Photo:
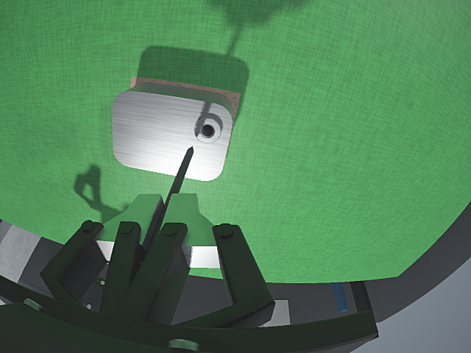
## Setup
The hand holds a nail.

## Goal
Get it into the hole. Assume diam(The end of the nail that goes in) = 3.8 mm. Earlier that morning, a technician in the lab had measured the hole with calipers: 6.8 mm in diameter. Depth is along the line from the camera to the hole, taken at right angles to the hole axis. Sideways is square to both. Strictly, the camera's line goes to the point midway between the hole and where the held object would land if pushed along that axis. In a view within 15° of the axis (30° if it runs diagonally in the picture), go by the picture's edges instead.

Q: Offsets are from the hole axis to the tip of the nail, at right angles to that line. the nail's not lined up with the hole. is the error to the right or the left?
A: to the left

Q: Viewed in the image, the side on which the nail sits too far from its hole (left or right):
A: Left

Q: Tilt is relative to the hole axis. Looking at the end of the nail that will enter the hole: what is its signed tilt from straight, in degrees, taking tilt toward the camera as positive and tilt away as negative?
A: 2°

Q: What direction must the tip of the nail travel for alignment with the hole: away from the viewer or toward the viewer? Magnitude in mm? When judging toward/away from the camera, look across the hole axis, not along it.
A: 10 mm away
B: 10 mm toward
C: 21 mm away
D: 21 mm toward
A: B

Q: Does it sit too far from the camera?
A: Yes.

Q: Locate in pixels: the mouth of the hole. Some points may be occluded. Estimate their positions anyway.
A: (207, 131)

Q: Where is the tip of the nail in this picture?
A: (192, 146)

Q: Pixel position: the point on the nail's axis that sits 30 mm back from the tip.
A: (180, 176)

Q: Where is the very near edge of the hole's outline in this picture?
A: (209, 125)

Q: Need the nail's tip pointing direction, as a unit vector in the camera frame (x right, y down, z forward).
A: [0.01, -0.54, 0.84]

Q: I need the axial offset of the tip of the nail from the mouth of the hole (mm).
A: 4 mm

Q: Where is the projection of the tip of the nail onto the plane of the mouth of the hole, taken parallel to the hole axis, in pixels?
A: (193, 143)

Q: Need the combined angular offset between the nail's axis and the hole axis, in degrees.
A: 2°
